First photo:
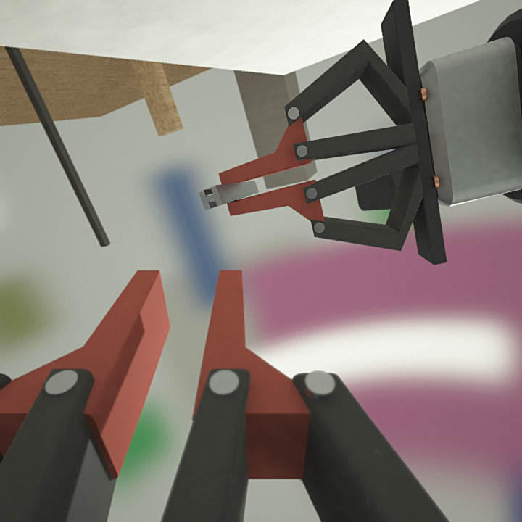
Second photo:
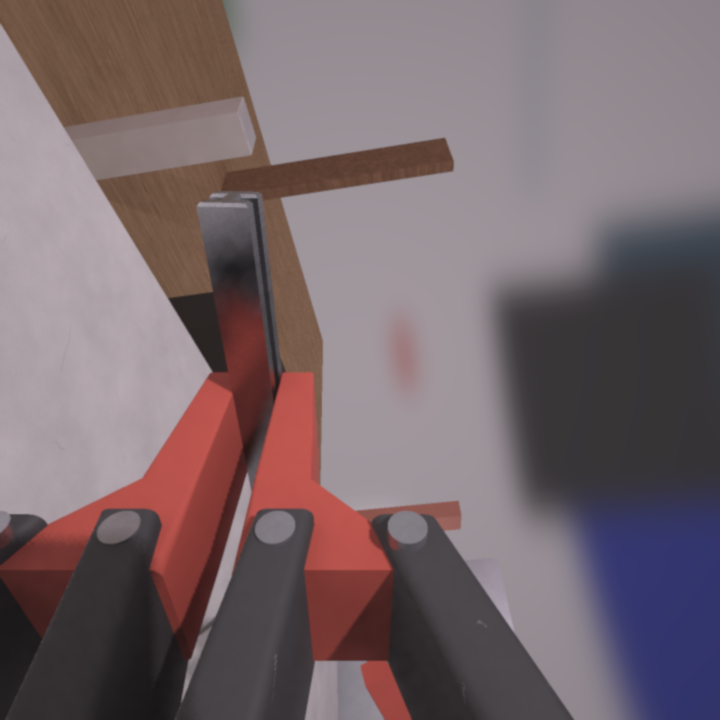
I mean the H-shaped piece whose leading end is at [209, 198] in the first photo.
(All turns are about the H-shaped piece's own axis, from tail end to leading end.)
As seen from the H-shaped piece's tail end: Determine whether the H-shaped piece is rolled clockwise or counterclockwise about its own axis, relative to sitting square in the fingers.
Clockwise
